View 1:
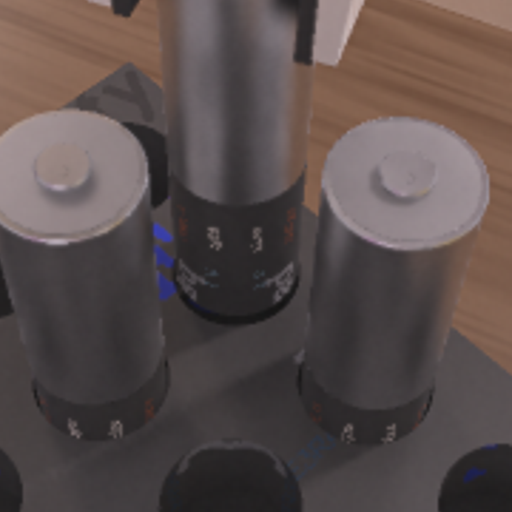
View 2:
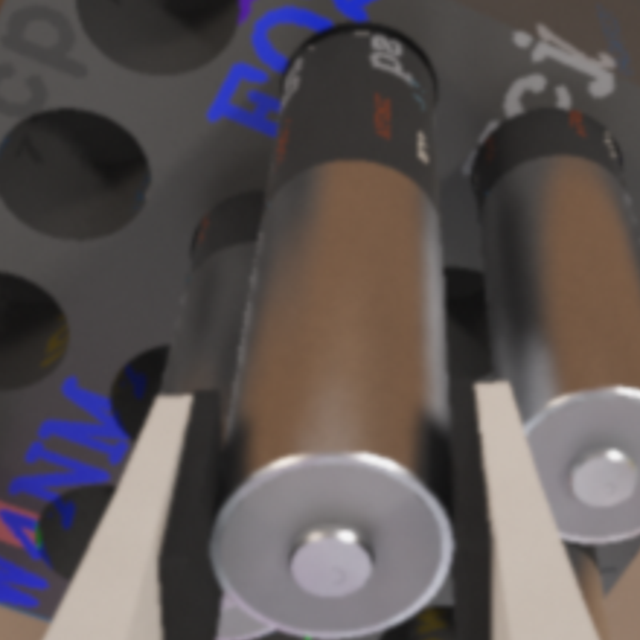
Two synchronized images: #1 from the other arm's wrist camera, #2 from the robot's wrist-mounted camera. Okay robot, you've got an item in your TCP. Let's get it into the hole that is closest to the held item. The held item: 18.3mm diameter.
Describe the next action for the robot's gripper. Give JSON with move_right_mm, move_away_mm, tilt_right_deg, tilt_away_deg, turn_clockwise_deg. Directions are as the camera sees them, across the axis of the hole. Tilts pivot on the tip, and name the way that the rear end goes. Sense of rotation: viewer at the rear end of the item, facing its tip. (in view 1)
{"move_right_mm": 0.0, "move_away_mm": -0.1, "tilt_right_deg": 0, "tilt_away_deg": 0, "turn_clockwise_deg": 0}
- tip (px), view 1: [236, 264]
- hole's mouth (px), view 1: [236, 270]
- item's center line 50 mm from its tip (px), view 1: [238, 23]
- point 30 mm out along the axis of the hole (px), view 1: [237, 143]
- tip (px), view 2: [359, 97]
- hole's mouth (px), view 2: [359, 91]
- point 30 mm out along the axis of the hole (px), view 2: [350, 245]
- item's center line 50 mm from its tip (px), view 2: [340, 403]
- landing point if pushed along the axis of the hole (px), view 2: [359, 91]
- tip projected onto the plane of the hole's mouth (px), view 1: [236, 270]
